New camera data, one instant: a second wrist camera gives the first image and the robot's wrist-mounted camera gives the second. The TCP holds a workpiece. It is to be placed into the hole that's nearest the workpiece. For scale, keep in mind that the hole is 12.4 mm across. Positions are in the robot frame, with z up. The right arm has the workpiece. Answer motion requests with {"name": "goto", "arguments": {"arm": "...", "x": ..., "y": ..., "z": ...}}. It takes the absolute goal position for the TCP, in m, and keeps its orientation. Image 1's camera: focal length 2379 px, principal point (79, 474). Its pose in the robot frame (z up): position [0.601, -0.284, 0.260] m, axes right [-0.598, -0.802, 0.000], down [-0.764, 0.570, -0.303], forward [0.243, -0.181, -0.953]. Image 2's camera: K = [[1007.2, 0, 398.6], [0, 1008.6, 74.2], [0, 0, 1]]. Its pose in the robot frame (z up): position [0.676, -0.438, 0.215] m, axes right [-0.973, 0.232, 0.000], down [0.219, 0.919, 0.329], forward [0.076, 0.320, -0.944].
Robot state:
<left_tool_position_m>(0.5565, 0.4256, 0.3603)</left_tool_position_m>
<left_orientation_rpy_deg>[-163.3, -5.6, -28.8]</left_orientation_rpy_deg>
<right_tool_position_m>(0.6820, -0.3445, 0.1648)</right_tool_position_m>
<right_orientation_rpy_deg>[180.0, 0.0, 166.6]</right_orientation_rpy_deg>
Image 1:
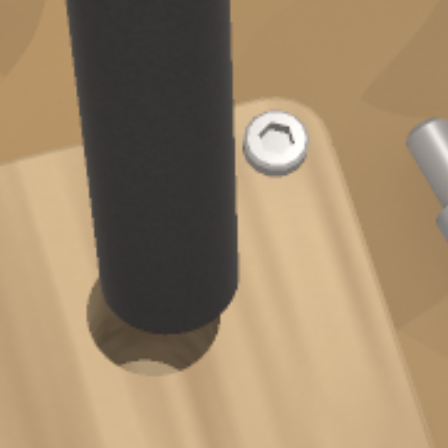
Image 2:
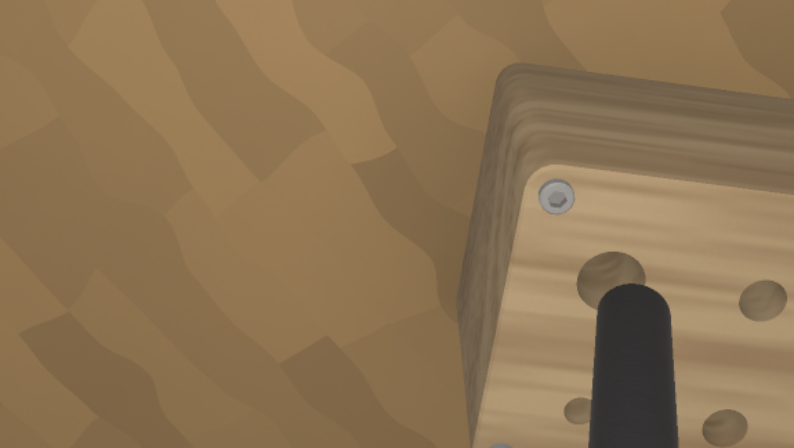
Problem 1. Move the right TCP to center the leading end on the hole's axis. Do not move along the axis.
{"name": "goto", "arguments": {"arm": "right", "x": 0.6838, "y": -0.3444, "z": 0.1648}}

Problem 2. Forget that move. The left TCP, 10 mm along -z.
{"name": "goto", "arguments": {"arm": "left", "x": 0.5565, "y": 0.4256, "z": 0.3503}}
